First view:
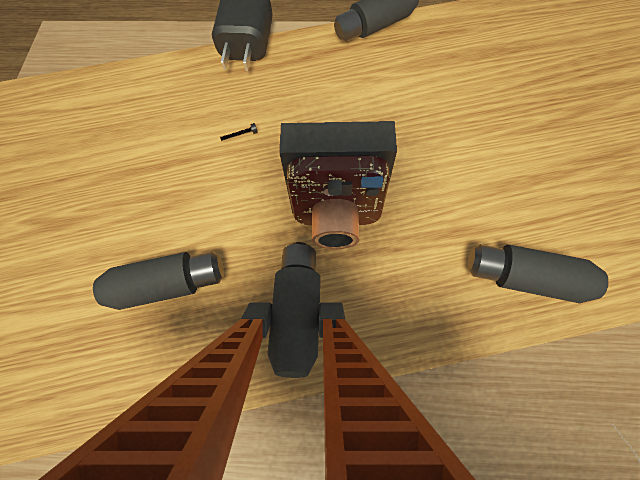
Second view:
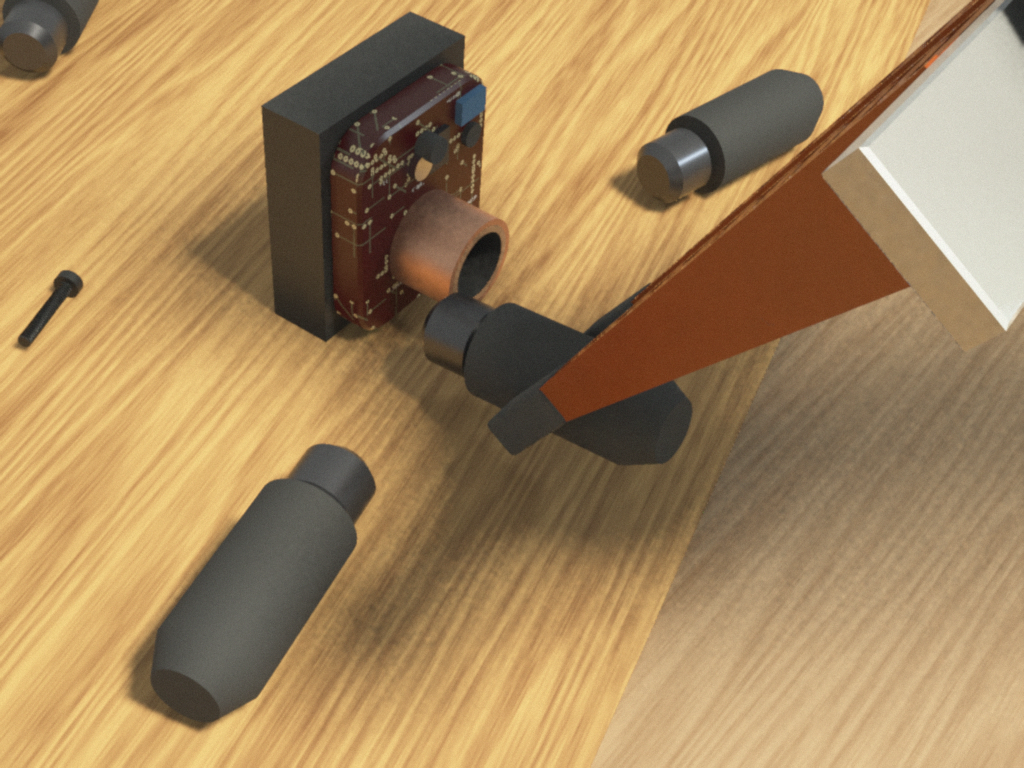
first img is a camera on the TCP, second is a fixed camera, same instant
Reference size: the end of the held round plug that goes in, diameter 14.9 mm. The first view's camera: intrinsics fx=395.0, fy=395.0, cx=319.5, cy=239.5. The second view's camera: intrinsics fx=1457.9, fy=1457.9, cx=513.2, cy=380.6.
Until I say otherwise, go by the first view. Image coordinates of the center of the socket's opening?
(335, 240)
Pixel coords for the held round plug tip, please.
(299, 247)
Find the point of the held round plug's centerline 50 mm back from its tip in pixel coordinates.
(292, 363)
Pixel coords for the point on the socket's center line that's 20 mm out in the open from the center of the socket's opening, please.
(336, 284)
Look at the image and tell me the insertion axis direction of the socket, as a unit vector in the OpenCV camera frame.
[0.00, -0.92, 0.39]
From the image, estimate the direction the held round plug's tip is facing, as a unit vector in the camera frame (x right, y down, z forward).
[0.03, -0.87, 0.49]
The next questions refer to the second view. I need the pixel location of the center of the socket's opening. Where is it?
(479, 266)
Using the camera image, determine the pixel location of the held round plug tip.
(438, 323)
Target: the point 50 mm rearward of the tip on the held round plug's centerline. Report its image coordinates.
(653, 422)
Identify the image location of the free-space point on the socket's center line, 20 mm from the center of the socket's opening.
(561, 308)
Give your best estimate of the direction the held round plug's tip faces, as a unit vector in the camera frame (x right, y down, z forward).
[-0.80, -0.38, 0.46]
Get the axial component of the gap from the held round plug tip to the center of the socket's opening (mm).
1.8 mm
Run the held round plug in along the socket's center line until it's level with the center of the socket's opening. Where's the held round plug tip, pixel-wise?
(431, 319)
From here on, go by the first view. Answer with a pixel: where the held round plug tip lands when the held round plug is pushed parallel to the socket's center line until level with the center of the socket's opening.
(299, 243)
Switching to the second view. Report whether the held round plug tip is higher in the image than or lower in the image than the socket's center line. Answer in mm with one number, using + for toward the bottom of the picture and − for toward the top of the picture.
14.0
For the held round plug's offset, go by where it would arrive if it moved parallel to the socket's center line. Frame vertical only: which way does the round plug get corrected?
Toward the top
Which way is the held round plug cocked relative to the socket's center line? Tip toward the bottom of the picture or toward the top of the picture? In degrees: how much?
down, 3°
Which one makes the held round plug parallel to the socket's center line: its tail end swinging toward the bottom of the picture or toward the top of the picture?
down
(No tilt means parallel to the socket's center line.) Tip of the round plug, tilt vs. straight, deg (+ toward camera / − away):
-6°
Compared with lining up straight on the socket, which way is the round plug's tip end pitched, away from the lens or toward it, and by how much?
Away from the lens, 6°
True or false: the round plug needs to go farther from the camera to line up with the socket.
True
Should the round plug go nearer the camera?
No
